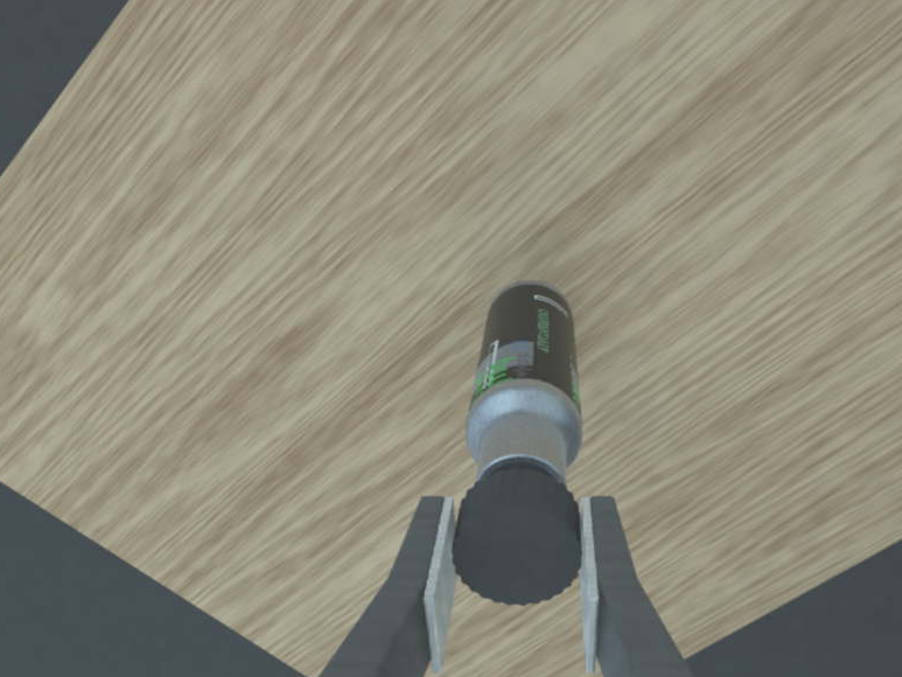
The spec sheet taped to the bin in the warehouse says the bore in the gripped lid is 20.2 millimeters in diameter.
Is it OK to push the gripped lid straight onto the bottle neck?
Yes. It's lined up and straight, so push it straight on.
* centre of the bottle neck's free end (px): (520, 493)
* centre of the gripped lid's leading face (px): (519, 517)
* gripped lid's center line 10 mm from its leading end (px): (517, 552)
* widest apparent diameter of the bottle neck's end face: 92 px
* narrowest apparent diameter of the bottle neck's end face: 74 px
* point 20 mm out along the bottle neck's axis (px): (517, 559)
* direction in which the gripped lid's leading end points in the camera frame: [0.00, -0.49, 0.87]
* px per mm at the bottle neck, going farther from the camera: 3.8
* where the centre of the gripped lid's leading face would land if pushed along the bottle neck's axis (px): (520, 493)
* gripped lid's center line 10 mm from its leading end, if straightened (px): (517, 552)
